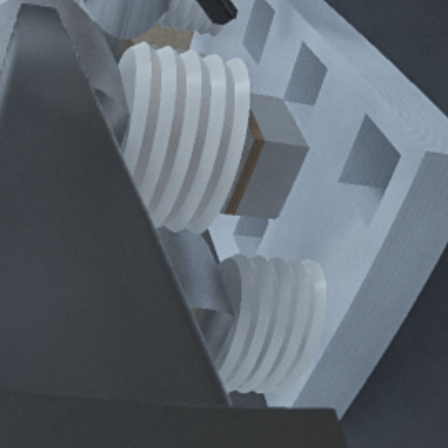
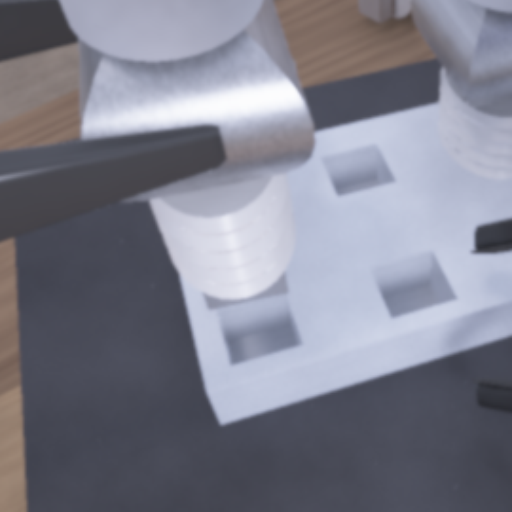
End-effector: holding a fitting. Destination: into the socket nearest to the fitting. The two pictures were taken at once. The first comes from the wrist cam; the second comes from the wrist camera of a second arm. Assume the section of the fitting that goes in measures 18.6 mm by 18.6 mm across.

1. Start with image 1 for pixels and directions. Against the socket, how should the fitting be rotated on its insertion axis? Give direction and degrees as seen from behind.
Anticlockwise 4°
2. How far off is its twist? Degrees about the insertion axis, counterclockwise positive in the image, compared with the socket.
-4
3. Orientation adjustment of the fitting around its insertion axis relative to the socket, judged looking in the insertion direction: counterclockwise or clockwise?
counterclockwise
